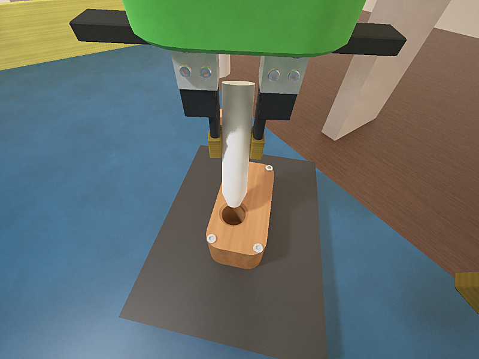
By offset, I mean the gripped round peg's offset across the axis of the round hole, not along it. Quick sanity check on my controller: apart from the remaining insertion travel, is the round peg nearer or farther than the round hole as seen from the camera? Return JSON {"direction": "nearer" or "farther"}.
{"direction": "farther"}
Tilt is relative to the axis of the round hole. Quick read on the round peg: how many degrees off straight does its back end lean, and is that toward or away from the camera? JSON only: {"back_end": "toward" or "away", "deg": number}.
{"back_end": "away", "deg": 18.3}
